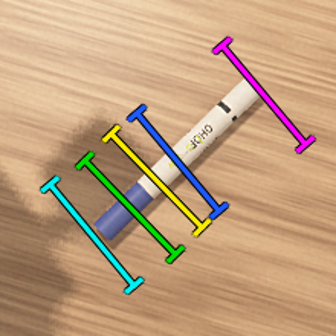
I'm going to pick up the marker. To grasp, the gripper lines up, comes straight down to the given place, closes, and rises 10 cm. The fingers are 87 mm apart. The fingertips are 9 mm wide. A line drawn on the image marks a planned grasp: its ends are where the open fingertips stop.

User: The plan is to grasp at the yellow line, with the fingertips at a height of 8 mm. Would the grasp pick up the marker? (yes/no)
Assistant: yes
